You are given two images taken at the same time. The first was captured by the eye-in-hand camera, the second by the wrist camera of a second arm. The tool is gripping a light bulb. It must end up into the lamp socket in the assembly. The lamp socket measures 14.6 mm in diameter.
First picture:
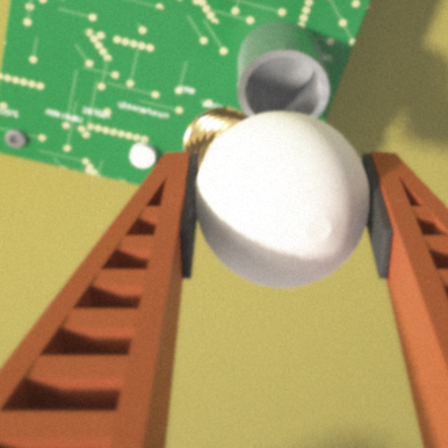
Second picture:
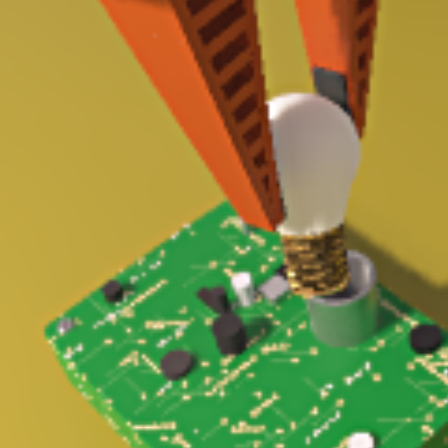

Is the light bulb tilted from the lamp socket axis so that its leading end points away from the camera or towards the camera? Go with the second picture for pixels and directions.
towards

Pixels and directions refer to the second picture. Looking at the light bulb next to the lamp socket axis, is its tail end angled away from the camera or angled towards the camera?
away

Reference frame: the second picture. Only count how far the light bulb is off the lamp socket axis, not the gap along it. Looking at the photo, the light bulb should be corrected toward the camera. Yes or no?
No

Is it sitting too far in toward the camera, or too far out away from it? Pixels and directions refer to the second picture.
Too far in toward the camera

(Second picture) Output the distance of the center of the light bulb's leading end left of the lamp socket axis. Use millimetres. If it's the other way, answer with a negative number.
4.4
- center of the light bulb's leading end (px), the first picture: [219, 142]
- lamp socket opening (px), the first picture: [283, 92]
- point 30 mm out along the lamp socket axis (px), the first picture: [292, 180]
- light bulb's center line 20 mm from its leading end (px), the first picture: [258, 177]
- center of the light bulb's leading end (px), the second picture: [319, 284]
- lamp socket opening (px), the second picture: [338, 277]
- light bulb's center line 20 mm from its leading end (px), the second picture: [306, 196]
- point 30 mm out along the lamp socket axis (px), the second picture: [320, 178]
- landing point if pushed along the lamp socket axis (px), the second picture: [327, 318]
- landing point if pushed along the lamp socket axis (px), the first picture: [221, 113]
